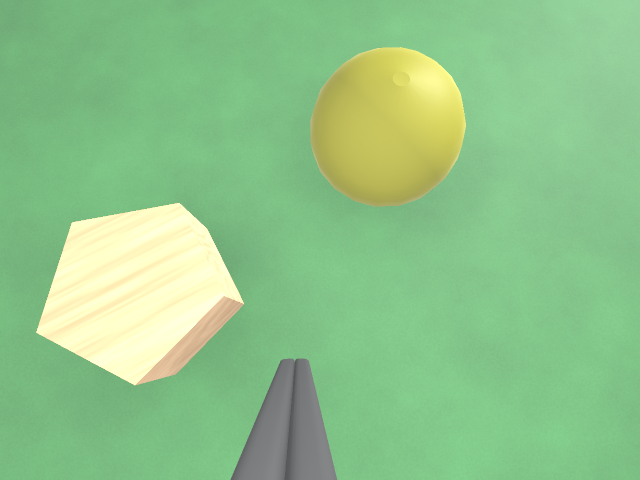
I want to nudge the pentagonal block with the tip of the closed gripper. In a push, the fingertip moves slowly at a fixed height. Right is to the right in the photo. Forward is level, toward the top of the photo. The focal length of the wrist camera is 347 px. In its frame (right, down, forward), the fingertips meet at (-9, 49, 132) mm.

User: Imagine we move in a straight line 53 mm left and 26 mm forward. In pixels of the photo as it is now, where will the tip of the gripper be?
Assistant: (165, 298)

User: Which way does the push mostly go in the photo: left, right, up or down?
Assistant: left

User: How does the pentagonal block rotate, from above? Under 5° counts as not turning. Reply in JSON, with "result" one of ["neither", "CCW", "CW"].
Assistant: {"result": "neither"}

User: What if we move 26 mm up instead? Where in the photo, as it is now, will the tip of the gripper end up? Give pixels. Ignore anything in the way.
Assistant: (289, 376)
